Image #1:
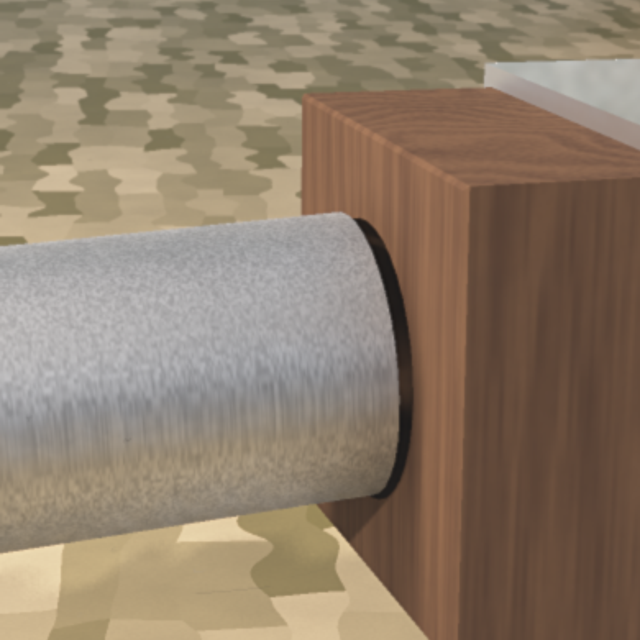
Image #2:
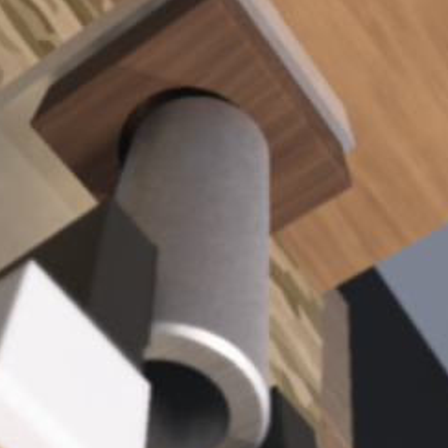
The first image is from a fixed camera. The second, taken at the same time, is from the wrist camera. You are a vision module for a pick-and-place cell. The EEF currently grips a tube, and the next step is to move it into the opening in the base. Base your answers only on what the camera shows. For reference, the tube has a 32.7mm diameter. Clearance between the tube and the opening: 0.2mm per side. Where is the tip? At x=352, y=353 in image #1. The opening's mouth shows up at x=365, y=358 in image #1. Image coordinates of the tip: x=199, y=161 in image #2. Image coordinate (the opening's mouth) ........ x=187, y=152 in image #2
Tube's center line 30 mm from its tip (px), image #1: x=89, y=387
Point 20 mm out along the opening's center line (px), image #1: x=196, y=373
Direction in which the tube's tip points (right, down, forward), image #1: [0.92, -0.11, 0.37]
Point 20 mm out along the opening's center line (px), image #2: x=183, y=191
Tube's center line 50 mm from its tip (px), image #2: x=180, y=282
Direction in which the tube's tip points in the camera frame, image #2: [0.07, -0.48, 0.87]
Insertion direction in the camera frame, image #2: [0.04, -0.47, 0.88]
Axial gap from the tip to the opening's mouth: 2.5 mm
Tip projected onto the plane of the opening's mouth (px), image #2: x=199, y=157
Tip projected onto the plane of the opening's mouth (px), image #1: x=373, y=351

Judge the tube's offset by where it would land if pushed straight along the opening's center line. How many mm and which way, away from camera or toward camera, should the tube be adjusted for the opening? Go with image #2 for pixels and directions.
1.0 mm toward the camera.

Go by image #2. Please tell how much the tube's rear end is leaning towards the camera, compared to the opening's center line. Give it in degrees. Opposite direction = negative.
-1

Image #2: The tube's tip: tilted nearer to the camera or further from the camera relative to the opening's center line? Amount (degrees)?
Nearer, 1°

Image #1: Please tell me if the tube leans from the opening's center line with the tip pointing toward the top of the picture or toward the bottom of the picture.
Up

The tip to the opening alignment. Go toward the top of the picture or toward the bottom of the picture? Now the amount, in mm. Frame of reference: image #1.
Down, 0.7 mm
